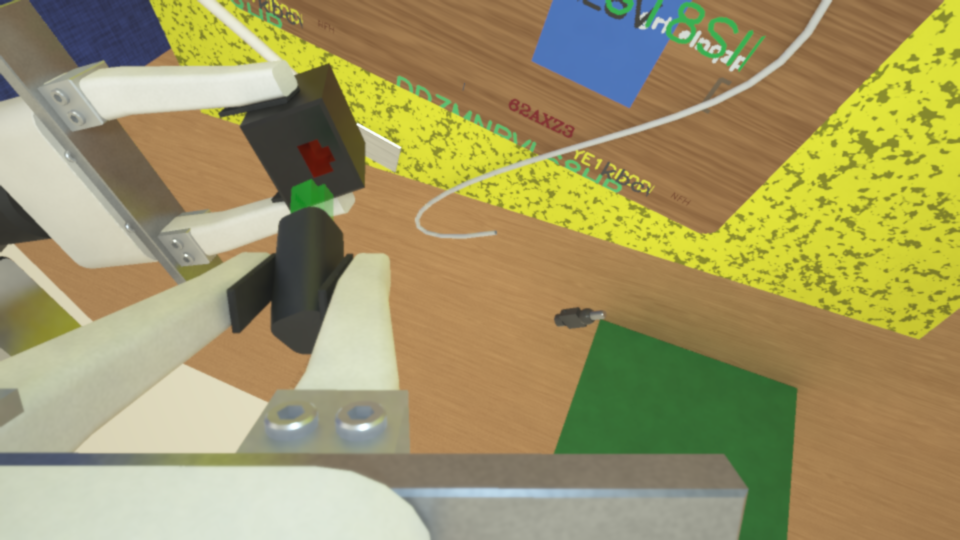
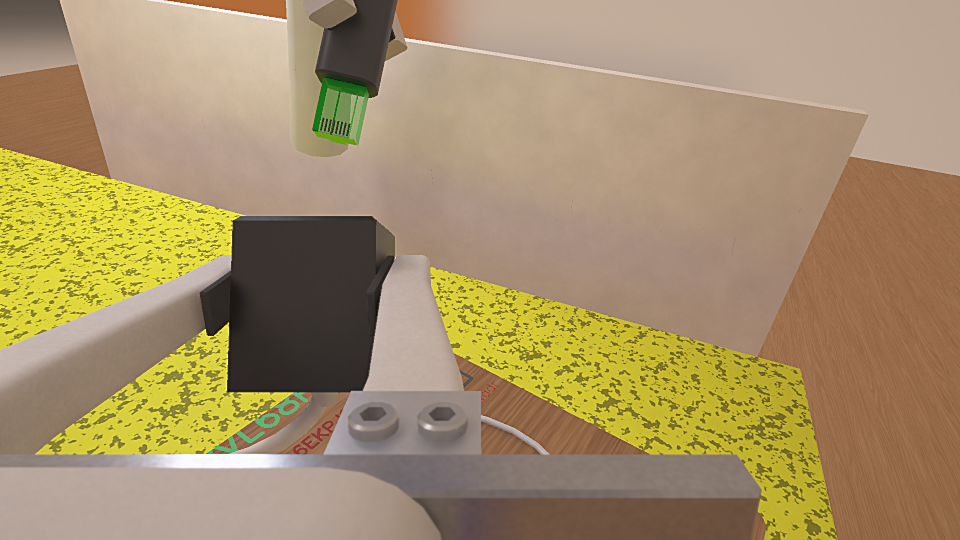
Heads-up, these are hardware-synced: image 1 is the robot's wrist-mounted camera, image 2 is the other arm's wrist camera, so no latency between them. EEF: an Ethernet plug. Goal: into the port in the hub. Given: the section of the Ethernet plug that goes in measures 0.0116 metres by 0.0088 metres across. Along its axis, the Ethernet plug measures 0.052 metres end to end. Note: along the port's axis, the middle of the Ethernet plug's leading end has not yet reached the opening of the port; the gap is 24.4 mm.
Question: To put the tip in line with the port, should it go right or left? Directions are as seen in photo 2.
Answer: Left

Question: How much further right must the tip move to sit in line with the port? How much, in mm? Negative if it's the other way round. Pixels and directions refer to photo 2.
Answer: -1.5

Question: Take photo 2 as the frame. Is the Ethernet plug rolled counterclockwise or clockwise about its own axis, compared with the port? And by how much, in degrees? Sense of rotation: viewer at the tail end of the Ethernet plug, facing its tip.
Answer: 6° counterclockwise

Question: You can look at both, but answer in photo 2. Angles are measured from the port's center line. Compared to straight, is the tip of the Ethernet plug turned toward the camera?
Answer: No

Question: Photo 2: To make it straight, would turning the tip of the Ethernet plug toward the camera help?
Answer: Yes

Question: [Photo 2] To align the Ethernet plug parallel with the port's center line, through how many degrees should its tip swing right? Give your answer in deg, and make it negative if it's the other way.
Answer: +10
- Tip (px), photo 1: (312, 196)
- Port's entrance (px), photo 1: (315, 158)
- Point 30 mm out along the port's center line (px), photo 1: (307, 201)
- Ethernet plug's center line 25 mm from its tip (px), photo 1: (311, 254)
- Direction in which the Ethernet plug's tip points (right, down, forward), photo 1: [-0.19, -0.73, 0.66]
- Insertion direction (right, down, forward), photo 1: [-0.16, -0.58, 0.80]
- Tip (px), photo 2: (335, 138)
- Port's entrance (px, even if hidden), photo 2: (328, 226)
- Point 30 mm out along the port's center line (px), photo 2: (330, 117)
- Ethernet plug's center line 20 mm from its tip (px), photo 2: (350, 68)
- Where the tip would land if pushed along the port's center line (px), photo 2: (333, 226)
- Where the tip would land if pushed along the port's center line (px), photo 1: (318, 162)
